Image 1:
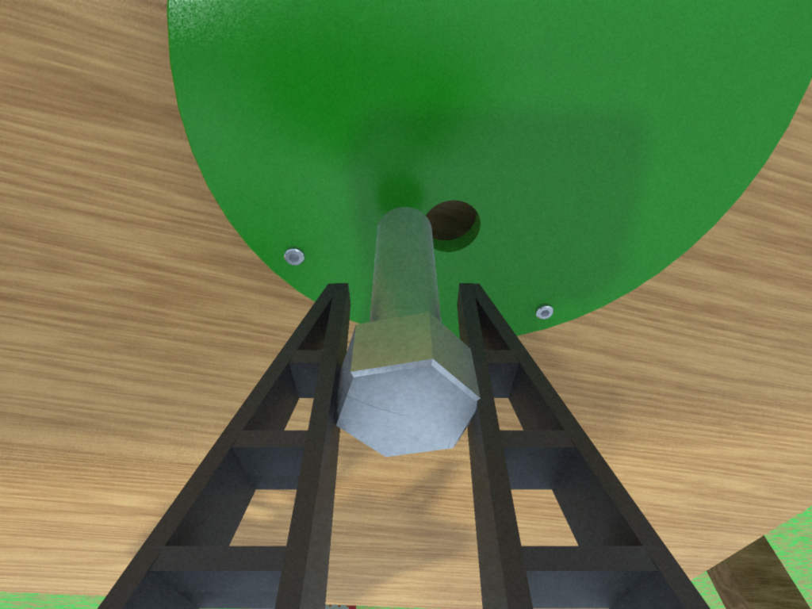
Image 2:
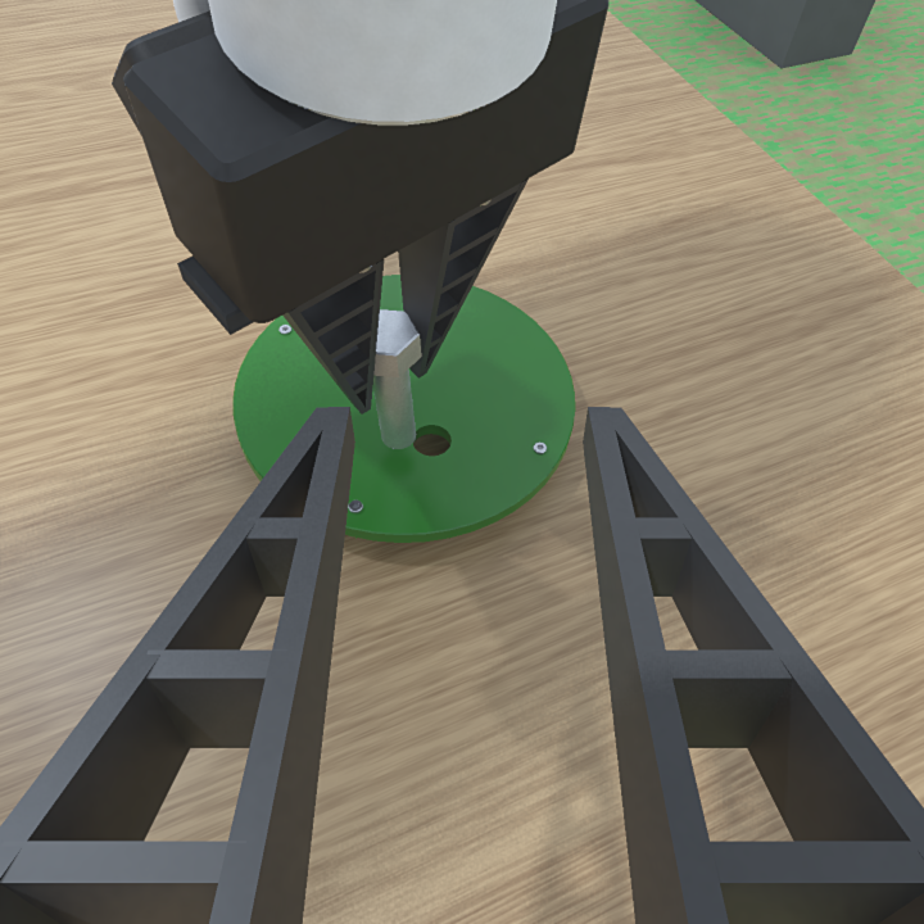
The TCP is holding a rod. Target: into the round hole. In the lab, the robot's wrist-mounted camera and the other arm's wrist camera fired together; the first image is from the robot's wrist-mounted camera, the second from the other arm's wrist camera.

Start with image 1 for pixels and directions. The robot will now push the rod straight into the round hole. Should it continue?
Not yet. Tilt the rod's rear end 3° right and 3° farther from the camera, pivoting on its tip. Shift the rod 10.3 mm right and 6.0 mm farther from the camera. Then push it straight in.
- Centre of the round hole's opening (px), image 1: [451, 227]
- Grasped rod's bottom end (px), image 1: [404, 232]
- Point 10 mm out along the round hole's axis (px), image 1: [457, 250]
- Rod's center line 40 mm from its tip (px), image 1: [405, 365]
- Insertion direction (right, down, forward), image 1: [-0.06, -0.64, 0.76]
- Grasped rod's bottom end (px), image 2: [398, 435]
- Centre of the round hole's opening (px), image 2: [431, 440]
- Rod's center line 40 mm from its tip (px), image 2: [387, 352]
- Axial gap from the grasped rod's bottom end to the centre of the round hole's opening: 7.9 mm
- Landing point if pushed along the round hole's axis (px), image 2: [399, 449]
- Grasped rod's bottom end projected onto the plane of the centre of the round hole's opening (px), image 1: [402, 213]
